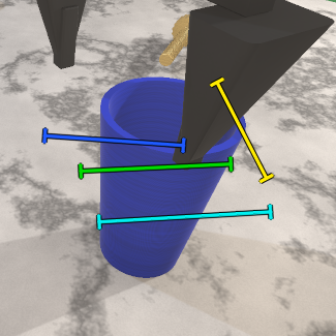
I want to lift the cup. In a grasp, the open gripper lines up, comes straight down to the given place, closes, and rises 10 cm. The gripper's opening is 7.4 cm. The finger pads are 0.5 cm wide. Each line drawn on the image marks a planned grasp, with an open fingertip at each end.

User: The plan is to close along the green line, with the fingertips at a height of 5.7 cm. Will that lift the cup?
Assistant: Yes
